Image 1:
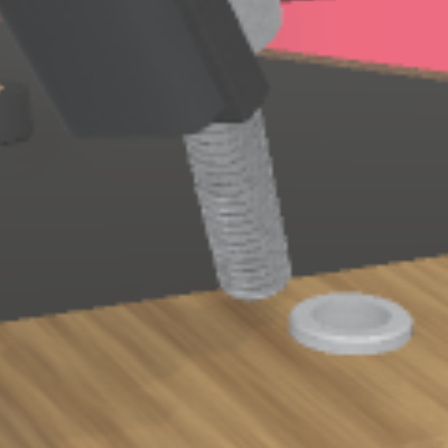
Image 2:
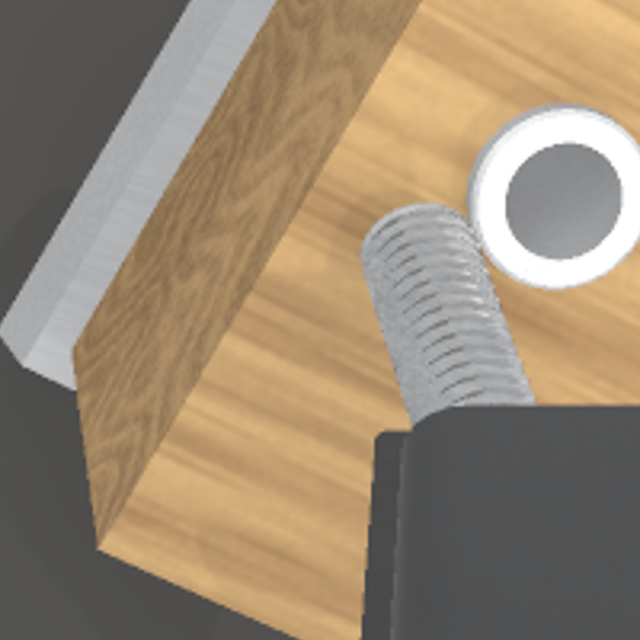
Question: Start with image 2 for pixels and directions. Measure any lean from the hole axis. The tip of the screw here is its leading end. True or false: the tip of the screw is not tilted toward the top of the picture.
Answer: False
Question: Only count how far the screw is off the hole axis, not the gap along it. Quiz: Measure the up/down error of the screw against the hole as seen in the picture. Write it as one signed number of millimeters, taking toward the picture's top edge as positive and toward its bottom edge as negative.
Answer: -1.5 mm
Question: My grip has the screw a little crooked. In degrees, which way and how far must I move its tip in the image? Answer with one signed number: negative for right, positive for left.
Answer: -2°
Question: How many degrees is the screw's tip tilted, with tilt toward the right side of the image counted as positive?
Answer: -2°
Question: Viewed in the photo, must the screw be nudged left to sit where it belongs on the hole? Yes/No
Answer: No
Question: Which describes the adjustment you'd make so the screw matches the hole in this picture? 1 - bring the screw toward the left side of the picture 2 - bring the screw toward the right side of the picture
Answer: 2
